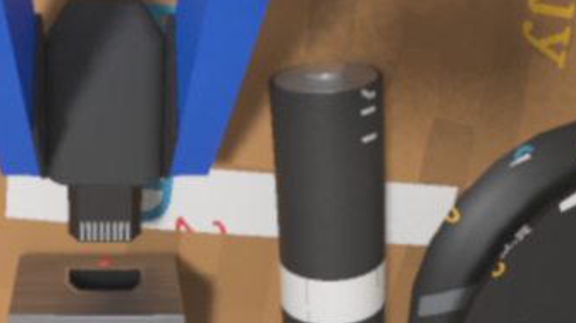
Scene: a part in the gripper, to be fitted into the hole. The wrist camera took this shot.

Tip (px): (104, 232)
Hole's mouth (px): (104, 280)
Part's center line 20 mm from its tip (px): (104, 128)
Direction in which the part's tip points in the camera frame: [0.00, 0.95, 0.32]
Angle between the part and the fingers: 49.7°
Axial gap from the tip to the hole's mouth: 10.7 mm
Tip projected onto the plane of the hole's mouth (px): (104, 284)
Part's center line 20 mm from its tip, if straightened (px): (104, 128)

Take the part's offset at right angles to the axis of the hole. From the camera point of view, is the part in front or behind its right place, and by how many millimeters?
In front, 1.5 mm

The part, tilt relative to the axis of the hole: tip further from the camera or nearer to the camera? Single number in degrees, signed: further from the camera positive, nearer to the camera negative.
0.0
